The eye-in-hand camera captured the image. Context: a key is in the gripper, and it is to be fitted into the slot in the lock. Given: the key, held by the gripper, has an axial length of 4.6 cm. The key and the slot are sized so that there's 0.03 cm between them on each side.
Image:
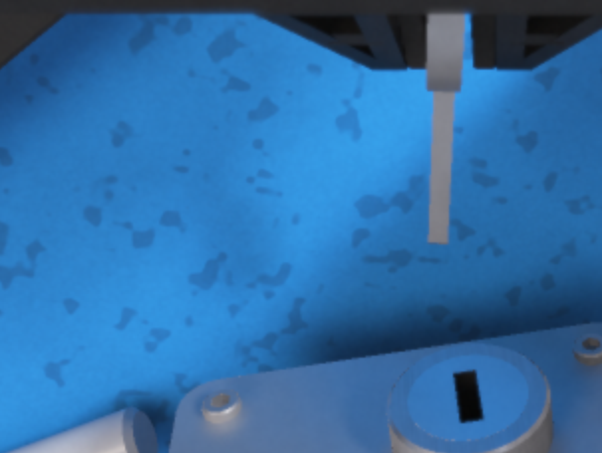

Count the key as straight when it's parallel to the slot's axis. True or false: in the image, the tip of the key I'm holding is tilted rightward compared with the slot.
False
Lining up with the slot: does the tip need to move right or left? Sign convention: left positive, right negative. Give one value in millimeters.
-1.1
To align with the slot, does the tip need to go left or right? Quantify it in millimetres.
Right, 1.1 mm
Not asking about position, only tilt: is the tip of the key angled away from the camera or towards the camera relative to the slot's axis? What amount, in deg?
Away, 14°
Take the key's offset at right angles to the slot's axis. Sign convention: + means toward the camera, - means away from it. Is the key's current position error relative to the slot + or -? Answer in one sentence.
The error is -.
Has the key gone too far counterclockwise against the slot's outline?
No
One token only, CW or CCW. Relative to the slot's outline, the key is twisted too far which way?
CW
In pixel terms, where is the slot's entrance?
(468, 396)
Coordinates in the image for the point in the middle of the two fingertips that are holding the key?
(452, 16)
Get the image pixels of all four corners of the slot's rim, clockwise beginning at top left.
(452, 373), (475, 369), (484, 420), (459, 424)
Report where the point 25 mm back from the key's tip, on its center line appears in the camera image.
(445, 52)
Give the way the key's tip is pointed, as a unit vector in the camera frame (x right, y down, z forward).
[-0.06, 0.80, 0.59]
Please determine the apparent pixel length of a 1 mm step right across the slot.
9.1
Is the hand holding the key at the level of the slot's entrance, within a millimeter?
No
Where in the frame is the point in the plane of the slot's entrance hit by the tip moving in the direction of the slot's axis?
(455, 372)
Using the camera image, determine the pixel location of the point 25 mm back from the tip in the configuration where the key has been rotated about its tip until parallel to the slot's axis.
(412, 23)
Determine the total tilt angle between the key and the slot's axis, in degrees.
15°
